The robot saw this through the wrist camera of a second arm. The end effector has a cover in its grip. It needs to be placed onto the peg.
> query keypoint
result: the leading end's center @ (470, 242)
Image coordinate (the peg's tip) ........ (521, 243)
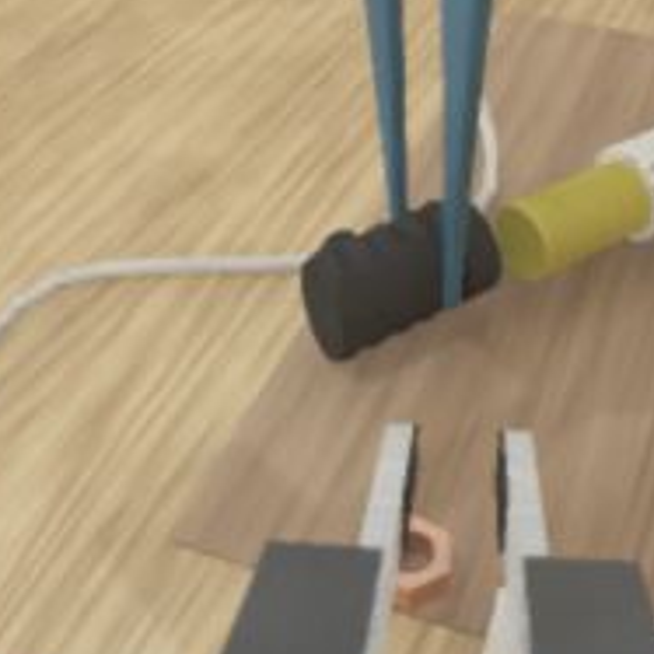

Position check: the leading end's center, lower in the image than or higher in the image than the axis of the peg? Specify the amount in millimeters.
Higher, 5.8 mm
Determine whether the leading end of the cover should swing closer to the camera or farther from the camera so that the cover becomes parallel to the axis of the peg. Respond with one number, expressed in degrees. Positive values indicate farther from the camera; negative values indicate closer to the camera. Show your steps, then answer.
If it were straight, the cover would be seen about 61° from end-on
It's seen about 61° from end-on
Its rear end leans 61 - 61 = 0°
Final answer: 0
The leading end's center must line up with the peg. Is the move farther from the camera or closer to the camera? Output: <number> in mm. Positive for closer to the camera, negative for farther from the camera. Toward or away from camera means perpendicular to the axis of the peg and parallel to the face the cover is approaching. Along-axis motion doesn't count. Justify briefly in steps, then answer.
Leading end at (470, 242), peg at (521, 243)
Gap along the axis ≈ 10.3 mm
Pushed straight on, it lands at (501, 228)
Its miss has a component of 11.0 px farther from the camera
Scale that way ≈ 2.01 px/mm
Offset = 11.0 / 2.01 = 5.5 mm
Final answer: +5.5
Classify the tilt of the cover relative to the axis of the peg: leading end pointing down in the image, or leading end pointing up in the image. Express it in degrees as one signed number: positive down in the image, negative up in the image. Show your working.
Leading end at (470, 242)
30 mm back along its center line: (372, 288)
If it were straight, that would be at (372, 288)
The difference has a component of 0.1 px up in the image
At about 4.09 px/mm, that's 0.1 / 4.09 = 0.0 mm
Its rear end leans asin(0.0 / 30) = 0° that way
Final answer: 0
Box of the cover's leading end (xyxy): [440, 195, 502, 289]
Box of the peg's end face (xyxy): [495, 206, 547, 281]
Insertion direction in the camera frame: [0.80, -0.46, 0.38]
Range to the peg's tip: 25.2 cm
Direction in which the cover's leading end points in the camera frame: [0.80, -0.46, 0.38]
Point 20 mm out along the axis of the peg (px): (458, 273)
